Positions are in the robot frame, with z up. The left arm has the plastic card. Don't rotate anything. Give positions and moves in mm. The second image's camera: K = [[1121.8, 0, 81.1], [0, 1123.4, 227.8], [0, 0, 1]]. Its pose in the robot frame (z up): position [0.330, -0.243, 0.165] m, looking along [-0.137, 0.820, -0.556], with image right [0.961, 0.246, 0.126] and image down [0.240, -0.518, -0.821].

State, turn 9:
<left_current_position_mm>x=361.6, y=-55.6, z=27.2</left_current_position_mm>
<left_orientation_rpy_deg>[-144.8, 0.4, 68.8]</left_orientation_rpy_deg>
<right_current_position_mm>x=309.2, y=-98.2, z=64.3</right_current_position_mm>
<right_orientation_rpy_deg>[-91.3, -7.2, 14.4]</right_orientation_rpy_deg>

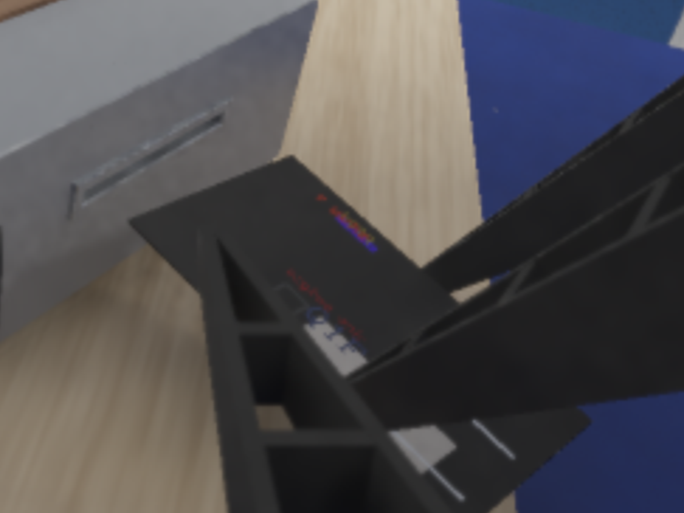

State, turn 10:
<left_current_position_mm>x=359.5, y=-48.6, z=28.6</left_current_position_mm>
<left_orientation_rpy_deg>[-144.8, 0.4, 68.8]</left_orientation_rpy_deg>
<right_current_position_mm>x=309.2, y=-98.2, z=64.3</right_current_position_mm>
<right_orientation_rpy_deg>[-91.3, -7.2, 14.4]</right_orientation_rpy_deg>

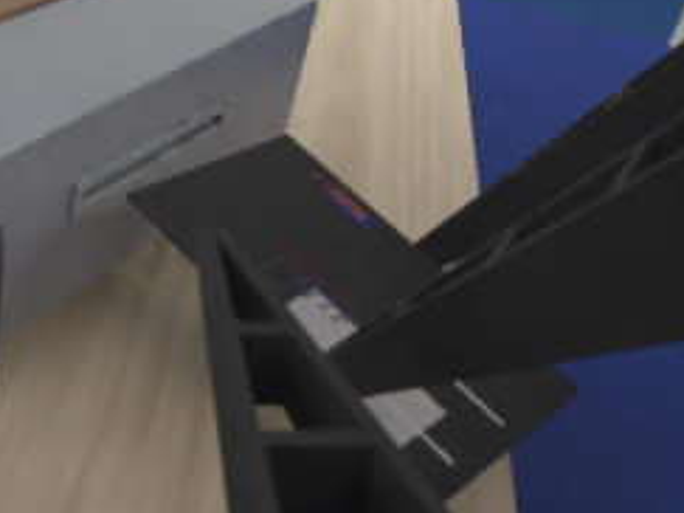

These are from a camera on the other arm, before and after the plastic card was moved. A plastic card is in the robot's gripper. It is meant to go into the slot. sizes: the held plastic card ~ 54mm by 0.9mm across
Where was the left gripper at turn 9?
x=361.6, y=-55.6, z=27.2
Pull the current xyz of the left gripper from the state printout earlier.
x=359.5, y=-48.6, z=28.6
